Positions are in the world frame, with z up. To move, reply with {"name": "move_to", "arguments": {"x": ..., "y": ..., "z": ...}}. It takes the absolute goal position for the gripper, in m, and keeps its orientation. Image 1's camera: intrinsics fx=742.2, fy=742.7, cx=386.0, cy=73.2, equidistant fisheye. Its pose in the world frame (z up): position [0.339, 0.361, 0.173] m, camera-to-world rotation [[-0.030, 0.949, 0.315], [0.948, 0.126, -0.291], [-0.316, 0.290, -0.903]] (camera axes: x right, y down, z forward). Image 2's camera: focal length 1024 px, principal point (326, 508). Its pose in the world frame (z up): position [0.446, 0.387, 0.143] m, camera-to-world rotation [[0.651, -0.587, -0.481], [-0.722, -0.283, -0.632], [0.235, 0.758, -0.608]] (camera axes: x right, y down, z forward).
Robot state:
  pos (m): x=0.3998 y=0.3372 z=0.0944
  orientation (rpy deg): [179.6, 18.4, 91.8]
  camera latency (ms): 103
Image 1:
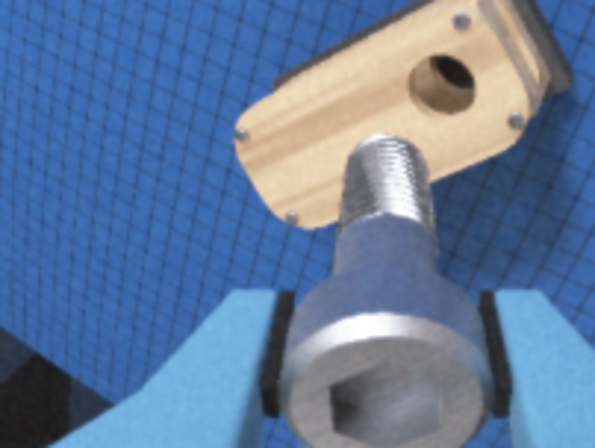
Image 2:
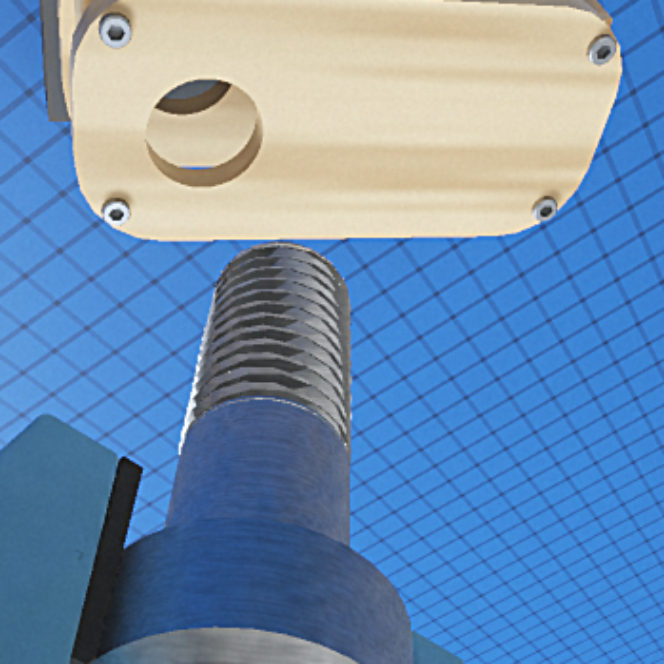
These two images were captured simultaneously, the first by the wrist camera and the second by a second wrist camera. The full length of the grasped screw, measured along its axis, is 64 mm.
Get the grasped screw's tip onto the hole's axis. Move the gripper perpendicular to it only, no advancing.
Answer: {"name": "move_to", "arguments": {"x": 0.3963, "y": 0.3373, "z": 0.0944}}
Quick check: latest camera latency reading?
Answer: 103 ms
